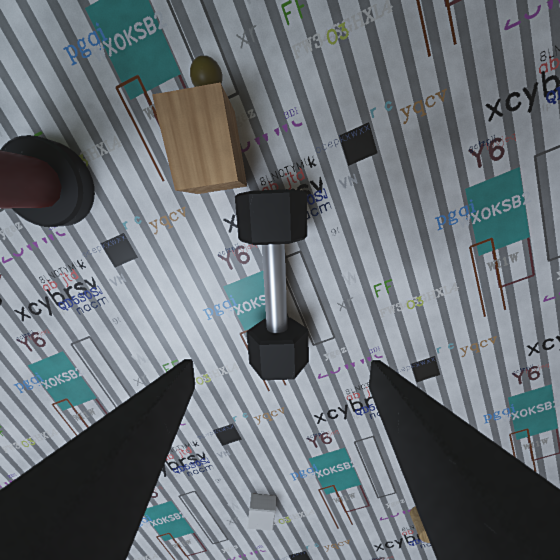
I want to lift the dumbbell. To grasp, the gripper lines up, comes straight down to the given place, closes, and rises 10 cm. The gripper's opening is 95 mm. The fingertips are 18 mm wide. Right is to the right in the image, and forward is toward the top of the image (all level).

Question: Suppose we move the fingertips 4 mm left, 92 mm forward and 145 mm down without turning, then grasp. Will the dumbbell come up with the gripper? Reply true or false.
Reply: false

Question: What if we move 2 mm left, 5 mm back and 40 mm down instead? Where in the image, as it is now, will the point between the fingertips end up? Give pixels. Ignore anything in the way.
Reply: [279, 343]

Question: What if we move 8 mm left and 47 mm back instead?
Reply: [268, 441]

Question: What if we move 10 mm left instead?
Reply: [263, 372]

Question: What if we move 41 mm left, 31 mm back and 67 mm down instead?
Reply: [232, 354]
